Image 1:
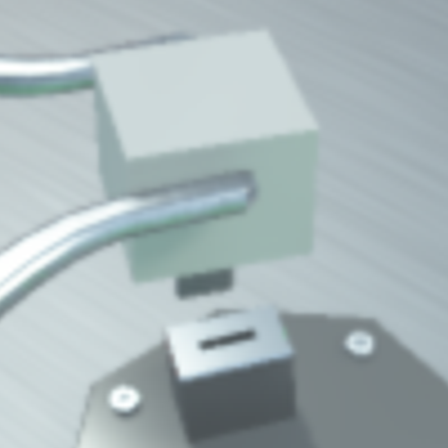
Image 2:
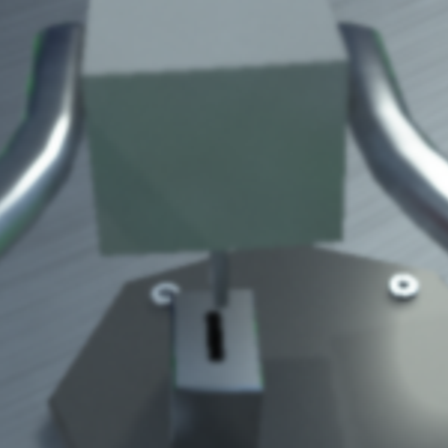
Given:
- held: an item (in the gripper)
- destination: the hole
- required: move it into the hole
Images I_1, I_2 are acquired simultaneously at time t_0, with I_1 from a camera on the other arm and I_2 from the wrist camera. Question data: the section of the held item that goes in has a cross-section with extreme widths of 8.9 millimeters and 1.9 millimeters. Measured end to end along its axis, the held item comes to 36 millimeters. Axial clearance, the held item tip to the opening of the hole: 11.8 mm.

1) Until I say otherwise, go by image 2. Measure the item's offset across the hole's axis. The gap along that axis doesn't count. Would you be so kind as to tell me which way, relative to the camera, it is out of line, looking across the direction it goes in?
Toward the camera

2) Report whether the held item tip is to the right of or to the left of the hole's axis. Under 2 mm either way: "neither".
neither

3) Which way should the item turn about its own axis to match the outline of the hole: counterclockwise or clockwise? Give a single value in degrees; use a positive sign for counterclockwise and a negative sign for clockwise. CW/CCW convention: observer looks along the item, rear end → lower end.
0

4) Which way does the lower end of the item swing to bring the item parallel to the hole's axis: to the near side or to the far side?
far side

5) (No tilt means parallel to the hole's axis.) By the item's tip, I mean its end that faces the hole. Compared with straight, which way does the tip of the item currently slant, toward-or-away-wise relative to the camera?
Toward the camera

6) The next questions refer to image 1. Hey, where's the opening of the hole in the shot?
(227, 340)

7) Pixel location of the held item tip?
(204, 291)

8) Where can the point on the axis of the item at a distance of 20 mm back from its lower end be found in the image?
(202, 185)

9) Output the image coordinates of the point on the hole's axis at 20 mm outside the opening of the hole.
(219, 247)

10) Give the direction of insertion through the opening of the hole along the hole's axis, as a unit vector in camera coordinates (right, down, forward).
[0.05, 0.64, 0.77]

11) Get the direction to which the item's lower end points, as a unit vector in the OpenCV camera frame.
[0.00, 0.69, 0.72]

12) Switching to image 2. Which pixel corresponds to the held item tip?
(219, 285)

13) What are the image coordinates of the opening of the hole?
(214, 336)

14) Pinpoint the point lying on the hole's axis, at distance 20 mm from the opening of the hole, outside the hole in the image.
(220, 217)

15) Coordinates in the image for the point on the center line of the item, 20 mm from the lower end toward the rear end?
(214, 143)

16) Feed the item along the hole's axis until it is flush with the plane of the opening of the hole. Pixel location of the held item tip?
(216, 352)

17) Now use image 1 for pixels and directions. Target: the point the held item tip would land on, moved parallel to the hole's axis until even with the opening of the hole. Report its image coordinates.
(209, 344)
